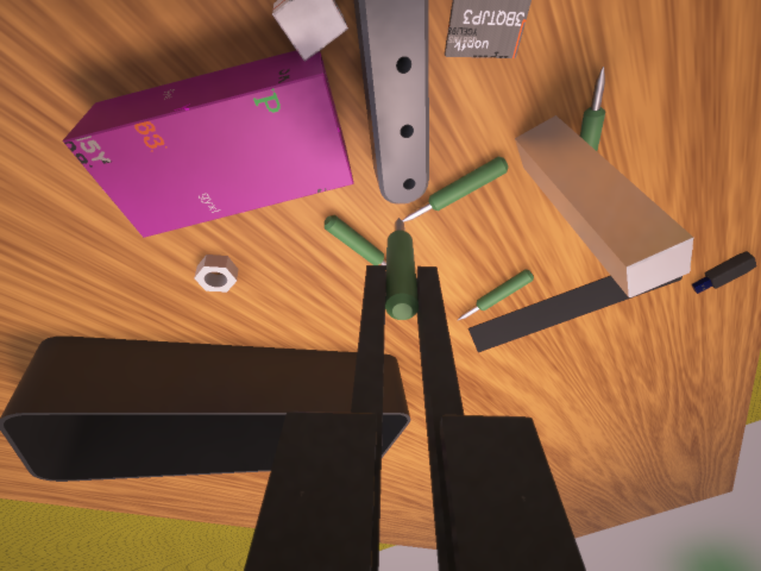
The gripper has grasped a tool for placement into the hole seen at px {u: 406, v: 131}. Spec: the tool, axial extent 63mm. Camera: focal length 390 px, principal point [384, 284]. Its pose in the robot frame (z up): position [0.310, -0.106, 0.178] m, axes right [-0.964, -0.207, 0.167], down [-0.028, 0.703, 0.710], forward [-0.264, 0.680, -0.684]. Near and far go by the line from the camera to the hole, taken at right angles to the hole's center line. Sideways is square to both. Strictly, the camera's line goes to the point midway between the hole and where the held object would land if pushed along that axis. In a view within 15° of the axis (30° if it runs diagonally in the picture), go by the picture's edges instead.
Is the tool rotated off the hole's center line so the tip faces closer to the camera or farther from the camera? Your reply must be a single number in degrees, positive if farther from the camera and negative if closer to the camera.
15
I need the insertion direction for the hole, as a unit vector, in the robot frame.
[0.00, 0.00, -1.00]
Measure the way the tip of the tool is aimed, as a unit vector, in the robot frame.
[-0.22, 0.17, -0.96]
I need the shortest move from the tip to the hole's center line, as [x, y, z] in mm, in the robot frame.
[-3.0, -24.9, 0.0]
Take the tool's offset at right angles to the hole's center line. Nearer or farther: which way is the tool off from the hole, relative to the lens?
Farther
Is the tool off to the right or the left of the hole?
It's off to the left.
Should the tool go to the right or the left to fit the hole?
It should go to the right.
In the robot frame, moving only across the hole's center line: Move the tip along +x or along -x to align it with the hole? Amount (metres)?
-x, 0.0030 m
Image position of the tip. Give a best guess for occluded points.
[399, 218]
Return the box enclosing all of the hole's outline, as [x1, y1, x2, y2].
[400, 124, 413, 138]
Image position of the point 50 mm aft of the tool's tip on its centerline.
[401, 285]
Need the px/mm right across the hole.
2.4
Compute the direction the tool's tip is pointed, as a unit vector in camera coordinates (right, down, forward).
[0.02, -0.55, 0.83]
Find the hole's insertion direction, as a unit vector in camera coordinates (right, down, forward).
[-0.17, -0.71, 0.68]
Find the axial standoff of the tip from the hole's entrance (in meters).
0.0278 m
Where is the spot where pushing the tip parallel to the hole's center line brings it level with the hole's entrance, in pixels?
[387, 182]
